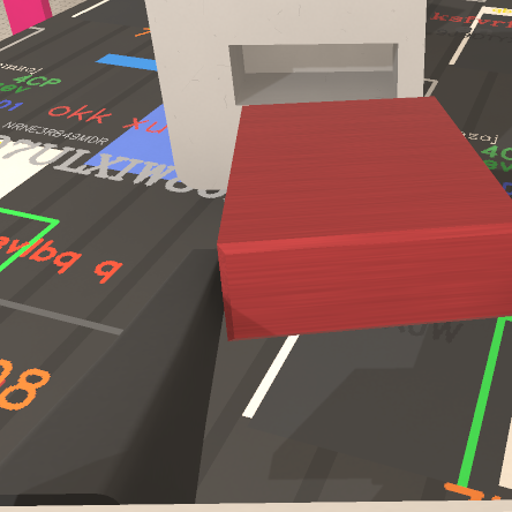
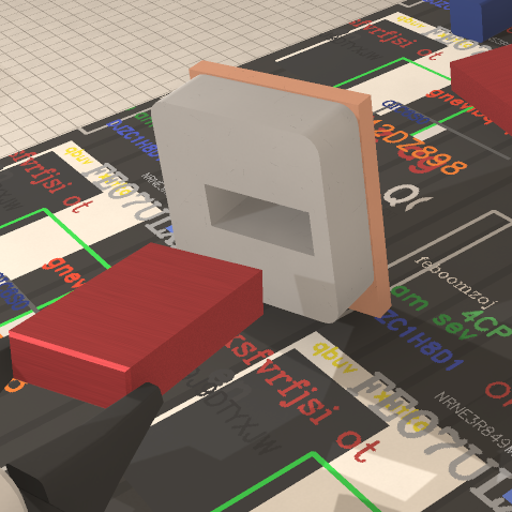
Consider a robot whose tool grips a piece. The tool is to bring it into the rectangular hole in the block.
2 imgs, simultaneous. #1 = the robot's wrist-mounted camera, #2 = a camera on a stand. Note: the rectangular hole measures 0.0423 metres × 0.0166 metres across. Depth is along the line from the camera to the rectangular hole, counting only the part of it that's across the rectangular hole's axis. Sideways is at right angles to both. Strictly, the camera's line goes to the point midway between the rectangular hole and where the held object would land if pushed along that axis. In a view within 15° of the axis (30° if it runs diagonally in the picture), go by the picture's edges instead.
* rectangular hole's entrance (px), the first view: (315, 74)
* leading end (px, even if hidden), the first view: (340, 132)
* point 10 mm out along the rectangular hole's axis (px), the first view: (313, 91)
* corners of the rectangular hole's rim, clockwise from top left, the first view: (228, 45), (398, 43), (397, 102), (235, 105)
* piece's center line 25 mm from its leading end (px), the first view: (351, 175)
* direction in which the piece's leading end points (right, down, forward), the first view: [-0.14, -0.37, 0.92]
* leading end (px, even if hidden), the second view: (208, 276)
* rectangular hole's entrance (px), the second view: (258, 219)
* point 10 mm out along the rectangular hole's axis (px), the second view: (239, 235)
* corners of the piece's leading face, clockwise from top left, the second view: (155, 244), (261, 270), (262, 308), (157, 281)
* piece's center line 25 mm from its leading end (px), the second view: (157, 311)
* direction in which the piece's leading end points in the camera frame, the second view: [0.47, -0.28, 0.83]
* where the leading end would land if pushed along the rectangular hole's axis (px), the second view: (274, 219)
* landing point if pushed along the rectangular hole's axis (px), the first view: (341, 68)

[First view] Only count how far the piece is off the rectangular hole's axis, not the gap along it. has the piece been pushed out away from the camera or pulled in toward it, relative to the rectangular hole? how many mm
pulled in toward the camera, 2.3 mm

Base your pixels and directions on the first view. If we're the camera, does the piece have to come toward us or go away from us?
away from us

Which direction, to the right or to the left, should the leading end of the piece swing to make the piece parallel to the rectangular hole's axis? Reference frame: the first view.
right

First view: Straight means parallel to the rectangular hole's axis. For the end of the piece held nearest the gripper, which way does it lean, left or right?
right

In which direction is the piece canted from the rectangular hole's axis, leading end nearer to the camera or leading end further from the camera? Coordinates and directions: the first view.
further

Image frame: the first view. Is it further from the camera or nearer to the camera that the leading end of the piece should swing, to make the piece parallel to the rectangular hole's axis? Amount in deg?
10° nearer

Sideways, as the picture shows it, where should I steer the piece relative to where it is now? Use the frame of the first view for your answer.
Further left
